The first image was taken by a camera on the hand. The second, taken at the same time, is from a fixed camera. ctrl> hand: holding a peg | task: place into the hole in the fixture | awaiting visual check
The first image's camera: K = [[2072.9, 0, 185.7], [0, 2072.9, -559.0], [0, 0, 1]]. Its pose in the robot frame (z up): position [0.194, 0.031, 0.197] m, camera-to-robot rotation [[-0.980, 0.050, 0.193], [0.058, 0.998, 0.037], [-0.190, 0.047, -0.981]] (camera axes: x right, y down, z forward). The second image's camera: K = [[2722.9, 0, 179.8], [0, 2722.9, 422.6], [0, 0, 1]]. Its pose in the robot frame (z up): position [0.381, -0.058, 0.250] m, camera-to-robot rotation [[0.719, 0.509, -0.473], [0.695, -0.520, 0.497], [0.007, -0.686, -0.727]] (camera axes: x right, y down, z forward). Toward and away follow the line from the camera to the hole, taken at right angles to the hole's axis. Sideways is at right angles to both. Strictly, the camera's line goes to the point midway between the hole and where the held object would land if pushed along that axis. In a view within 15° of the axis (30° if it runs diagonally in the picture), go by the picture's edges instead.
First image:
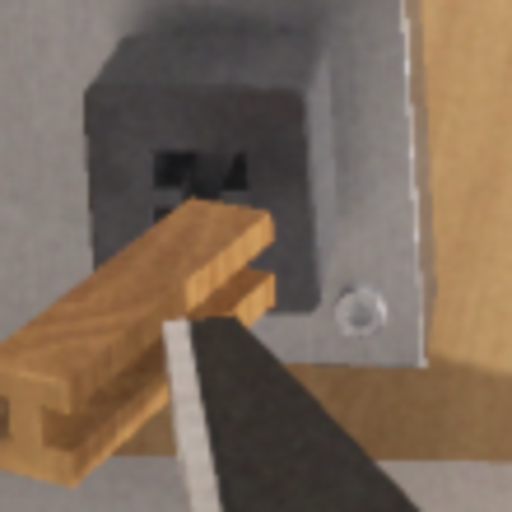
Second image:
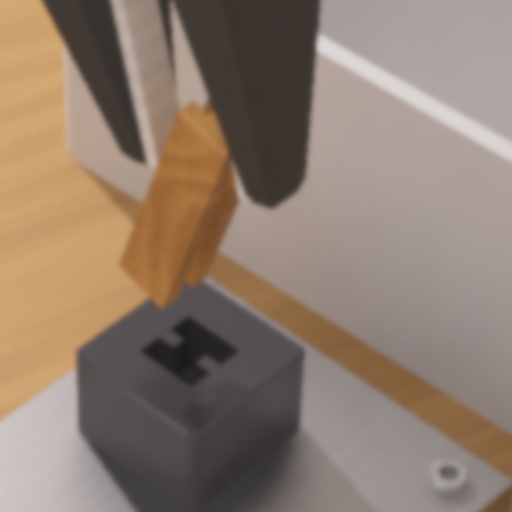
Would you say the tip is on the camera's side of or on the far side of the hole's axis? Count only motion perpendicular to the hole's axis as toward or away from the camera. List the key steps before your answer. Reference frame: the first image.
The first image: tip at (234, 248), hole at (199, 200)
The second image: tip at (162, 272), hole at (190, 350)
Let g be the gap along the axis, d the offset away from the first image's camera, and s the offset to the right in the first image
s ≈ 4.1 mm
In the first image it looks 2.1 mm out along the axis: 0.42 g + 0.91 d - 0.02 s = 2.1
In the second image it looks 8.7 mm out along the axis: 0.71 g + 0.26 d + 0.66 s = 8.7
Solving: g = 9.1 mm, d = -1.8 mm
Answer: Camera's side
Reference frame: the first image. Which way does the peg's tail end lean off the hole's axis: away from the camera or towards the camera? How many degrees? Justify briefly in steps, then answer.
Tip at (234, 248)
30 mm back along its center line: (24, 423)
If it were straight, that would be at (157, 444)
The difference has a component of 54.3 px away from the camera
At about 14.2 px/mm, that's 54.3 / 14.2 = 3.8 mm
Its tail end leans asin(3.8 / 30) = 7° that way, so its tip points towards the camera
Answer: Away, 7°
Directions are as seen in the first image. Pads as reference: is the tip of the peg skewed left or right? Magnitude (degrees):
Right, 34°
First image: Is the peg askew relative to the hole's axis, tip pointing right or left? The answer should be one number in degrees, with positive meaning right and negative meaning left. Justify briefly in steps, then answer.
Tip at (234, 248)
30 mm back along its center line: (24, 423)
If it were straight, that would be at (157, 444)
The difference has a component of 131.3 px left
At about 15.3 px/mm, that's 131.3 / 15.3 = 8.6 mm
Its tail end leans asin(8.6 / 30) = 17° that way, so its tip points right
Answer: 17
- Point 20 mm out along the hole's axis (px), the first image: (150, 308)
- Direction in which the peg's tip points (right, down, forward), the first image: [0.49, -0.05, 0.87]
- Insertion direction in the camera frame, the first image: [0.19, -0.05, 0.98]
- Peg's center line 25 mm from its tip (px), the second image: (214, 145)
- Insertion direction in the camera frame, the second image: [-0.01, 0.69, 0.73]
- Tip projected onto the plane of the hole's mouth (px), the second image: (161, 330)
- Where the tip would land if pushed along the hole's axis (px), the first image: (252, 201)
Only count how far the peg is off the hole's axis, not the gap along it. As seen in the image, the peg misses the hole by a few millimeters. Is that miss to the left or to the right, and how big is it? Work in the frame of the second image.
To the left, 3.3 mm
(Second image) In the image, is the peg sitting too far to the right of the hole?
No
